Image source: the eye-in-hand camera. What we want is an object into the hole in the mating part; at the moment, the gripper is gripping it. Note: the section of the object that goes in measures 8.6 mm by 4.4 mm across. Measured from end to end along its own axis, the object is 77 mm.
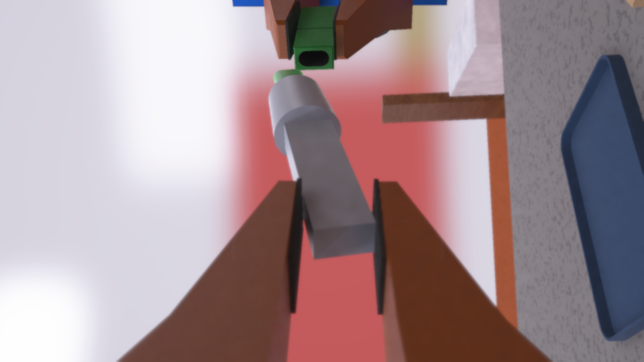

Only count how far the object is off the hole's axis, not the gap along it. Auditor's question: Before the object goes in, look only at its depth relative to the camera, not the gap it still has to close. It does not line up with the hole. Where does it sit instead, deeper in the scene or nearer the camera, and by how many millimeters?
Deeper in the scene, 5 mm
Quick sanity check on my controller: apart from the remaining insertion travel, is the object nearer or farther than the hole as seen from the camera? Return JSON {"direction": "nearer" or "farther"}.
{"direction": "farther"}
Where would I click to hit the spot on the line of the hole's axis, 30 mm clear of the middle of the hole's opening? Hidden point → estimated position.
[309, 101]
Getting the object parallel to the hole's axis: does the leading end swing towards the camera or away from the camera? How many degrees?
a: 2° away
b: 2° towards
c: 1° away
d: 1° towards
b
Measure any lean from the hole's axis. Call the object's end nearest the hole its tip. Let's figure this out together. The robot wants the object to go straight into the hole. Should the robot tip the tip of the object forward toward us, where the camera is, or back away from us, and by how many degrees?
Forward toward us, 2 degrees.
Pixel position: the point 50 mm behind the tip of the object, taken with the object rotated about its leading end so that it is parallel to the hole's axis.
[270, 165]
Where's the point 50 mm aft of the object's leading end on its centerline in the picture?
[318, 163]
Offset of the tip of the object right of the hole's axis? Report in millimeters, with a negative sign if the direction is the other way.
-7
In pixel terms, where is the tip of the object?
[288, 76]
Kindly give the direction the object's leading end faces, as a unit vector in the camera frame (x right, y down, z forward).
[-0.18, -0.53, 0.83]
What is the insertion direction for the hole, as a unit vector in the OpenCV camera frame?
[0.03, -0.54, 0.84]
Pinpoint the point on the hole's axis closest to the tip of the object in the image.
[313, 64]
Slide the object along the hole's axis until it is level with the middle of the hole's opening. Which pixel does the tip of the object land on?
[289, 69]
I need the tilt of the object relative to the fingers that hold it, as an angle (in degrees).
12°
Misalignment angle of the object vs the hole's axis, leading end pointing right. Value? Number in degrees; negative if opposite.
-12
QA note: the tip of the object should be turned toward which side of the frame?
Right
